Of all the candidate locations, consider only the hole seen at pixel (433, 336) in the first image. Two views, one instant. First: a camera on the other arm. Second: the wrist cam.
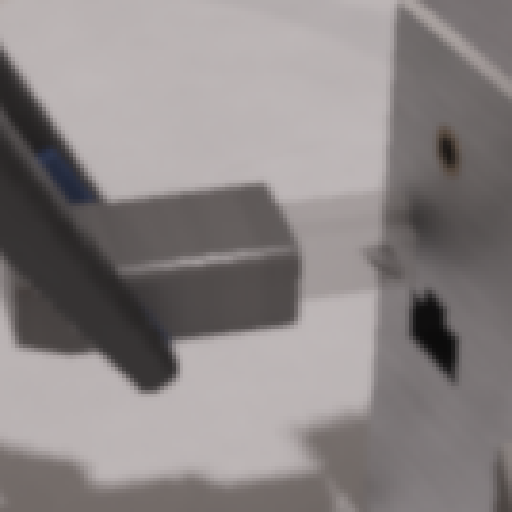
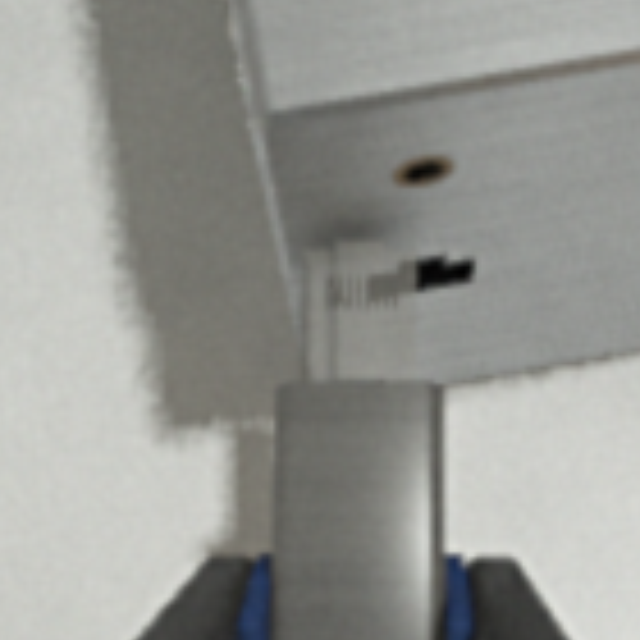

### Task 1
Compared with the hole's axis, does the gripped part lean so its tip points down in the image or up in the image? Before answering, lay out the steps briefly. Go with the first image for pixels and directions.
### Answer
Tip at (403, 237)
30 mm back along its center line: (159, 268)
If it were straight, that would be at (174, 289)
The difference has a component of 25.2 px up in the image
At about 8.56 px/mm, that's 25.2 / 8.56 = 2.9 mm
Its back end leans asin(2.9 / 30) = 6° that way, so its tip points down in the image
Final answer: Down

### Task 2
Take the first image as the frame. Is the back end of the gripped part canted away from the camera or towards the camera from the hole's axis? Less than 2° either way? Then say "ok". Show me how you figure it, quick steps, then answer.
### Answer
If it were straight, the gripped part would be seen about 65° from end-on
It's seen about 74° from end-on
Its back end leans 74 - 65 = 9° away from the camera, so its tip points towards the camera
Final answer: Away

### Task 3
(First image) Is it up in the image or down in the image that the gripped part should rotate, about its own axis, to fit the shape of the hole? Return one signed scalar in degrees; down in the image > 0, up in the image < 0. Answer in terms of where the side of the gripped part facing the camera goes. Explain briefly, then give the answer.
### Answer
Across its tip, its midline runs from (401, 267) to (405, 205)
Matched to the hole, that would run from (401, 267) to (405, 205)
So it's rolled about 0°
Final answer: 0

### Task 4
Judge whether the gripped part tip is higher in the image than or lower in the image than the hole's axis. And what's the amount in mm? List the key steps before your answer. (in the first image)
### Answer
Tip at (403, 237), hole at (433, 336)
Gap along the axis ≈ 1.2 mm
Pushed straight in, it lands at (412, 234)
Its miss has a component of 103.8 px up in the image
Scale that way ≈ 8.28 px/mm
Offset = 103.8 / 8.28 = 12.5 mm
Final answer: Higher, 12.5 mm

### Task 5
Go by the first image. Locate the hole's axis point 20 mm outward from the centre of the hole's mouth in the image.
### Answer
(284, 373)

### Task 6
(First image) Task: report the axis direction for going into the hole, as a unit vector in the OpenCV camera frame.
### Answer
[0.91, -0.22, 0.34]

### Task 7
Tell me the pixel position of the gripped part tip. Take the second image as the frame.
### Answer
(361, 260)

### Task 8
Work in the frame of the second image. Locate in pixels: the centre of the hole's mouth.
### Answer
(421, 279)

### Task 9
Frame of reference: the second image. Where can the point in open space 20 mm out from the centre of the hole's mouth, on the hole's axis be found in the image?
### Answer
(455, 447)

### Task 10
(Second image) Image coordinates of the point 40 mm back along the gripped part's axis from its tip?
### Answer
(359, 636)

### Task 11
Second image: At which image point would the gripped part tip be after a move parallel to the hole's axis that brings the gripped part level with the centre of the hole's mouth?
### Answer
(359, 250)
